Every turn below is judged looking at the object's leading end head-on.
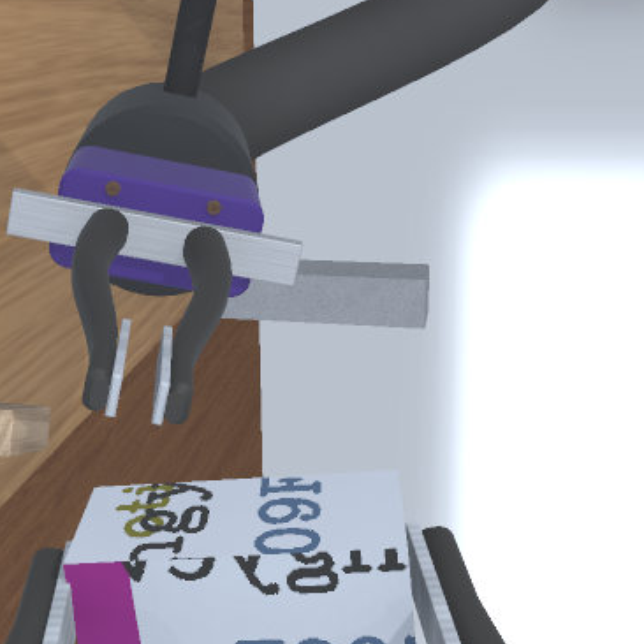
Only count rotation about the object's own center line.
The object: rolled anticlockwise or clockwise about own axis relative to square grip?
clockwise
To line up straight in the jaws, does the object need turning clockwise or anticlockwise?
anticlockwise
